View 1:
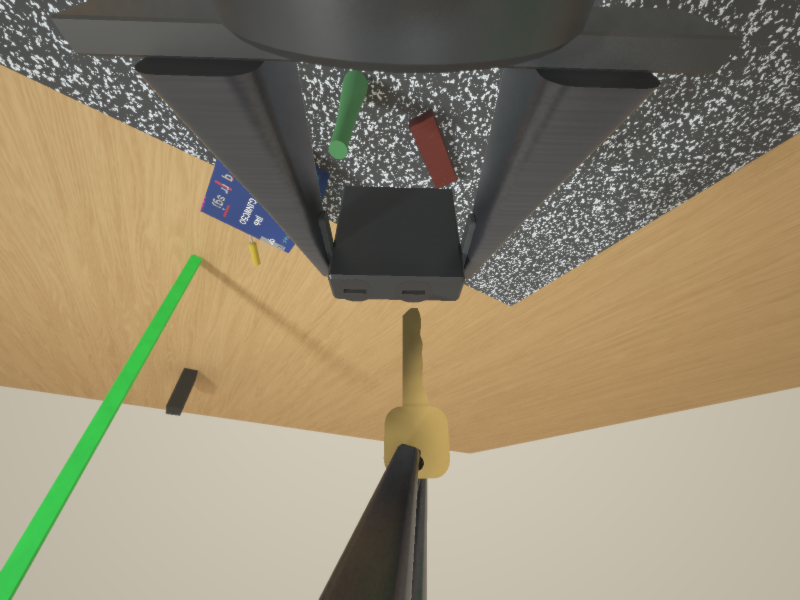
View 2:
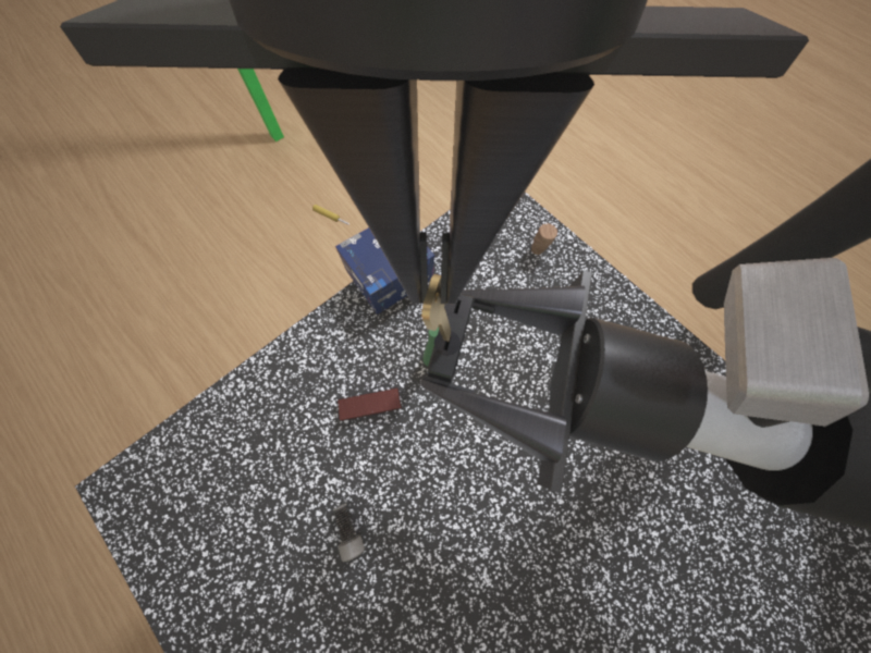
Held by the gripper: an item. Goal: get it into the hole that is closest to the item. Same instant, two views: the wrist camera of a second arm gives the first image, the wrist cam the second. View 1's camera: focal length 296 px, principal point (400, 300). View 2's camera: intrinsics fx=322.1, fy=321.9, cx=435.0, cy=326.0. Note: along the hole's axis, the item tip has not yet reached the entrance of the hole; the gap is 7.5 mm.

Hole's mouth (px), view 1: (413, 292)
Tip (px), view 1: (414, 309)
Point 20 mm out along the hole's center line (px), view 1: (414, 340)
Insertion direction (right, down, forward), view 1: [0.01, -0.83, 0.55]
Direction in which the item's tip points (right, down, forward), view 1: [0.00, -0.91, 0.42]
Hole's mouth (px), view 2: (447, 342)
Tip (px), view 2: (447, 338)
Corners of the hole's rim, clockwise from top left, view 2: (447, 334), (451, 336), (447, 350), (442, 349)
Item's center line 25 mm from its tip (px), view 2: (441, 320)
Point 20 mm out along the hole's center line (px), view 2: (448, 331)
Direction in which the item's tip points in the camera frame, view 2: [0.15, 0.36, 0.92]
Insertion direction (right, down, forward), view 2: [0.01, 0.34, 0.94]
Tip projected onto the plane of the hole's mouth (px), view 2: (447, 342)
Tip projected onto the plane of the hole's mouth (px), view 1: (413, 292)
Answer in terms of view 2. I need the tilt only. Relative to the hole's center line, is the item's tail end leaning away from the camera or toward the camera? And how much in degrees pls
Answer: 1° away
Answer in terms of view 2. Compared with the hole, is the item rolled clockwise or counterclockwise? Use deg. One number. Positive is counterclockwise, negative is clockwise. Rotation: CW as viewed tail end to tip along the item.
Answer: 0
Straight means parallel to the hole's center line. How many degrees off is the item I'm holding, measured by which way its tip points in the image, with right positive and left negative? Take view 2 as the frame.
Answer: 8°
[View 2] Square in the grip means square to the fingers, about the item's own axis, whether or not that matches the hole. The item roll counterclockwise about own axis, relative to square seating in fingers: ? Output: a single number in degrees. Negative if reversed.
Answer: -15
